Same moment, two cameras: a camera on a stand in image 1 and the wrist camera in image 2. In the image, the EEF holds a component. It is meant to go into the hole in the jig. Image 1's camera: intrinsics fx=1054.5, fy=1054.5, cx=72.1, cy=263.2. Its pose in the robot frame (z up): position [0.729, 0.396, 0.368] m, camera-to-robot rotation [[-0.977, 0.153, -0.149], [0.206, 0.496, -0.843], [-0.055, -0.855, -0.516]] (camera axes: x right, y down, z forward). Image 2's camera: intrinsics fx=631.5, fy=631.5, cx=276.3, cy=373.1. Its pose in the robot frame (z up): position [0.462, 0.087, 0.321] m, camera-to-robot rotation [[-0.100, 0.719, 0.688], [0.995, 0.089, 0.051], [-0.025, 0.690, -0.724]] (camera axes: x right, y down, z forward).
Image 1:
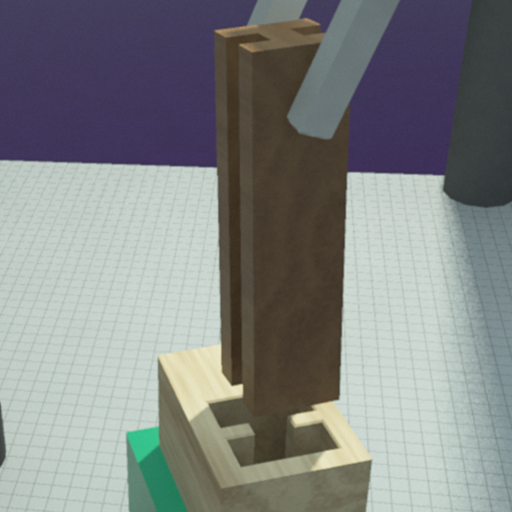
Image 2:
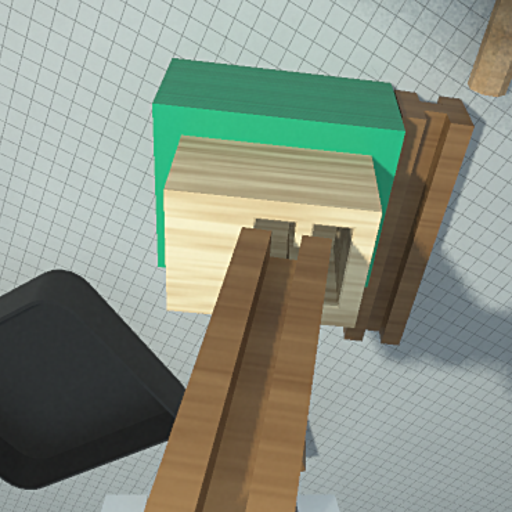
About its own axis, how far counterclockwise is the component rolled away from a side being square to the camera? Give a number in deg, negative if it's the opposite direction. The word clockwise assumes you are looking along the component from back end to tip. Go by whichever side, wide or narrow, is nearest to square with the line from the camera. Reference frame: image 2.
6

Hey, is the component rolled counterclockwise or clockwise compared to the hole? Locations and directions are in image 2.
counterclockwise

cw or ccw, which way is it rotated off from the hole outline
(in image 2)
ccw

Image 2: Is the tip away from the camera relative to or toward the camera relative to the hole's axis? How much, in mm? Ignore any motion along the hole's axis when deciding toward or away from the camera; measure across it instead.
toward, 5.7 mm

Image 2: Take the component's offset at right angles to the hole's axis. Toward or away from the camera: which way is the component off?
Toward the camera

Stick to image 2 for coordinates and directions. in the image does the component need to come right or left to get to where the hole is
right

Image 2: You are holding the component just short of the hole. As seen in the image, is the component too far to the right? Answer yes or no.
No

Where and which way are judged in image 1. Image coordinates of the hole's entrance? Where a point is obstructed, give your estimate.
[271, 423]

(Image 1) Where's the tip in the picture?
[278, 385]

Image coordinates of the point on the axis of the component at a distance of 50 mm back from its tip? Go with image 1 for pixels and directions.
[279, 266]

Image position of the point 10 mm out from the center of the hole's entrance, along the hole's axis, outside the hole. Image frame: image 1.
[272, 403]

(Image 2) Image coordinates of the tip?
[283, 270]

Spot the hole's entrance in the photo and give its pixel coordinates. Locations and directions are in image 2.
[299, 265]

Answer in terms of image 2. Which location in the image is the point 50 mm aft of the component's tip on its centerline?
[264, 355]

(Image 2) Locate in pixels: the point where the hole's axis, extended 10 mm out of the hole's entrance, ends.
[299, 280]

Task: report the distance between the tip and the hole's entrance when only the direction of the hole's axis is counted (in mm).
12.0 mm

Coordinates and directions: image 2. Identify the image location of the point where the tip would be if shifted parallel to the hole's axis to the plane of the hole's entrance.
[284, 253]

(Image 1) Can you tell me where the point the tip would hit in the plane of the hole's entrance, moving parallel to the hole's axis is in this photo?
[277, 410]

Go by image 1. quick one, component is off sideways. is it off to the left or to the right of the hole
to the right

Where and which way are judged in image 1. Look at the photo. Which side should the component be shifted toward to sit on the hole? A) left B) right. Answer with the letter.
A
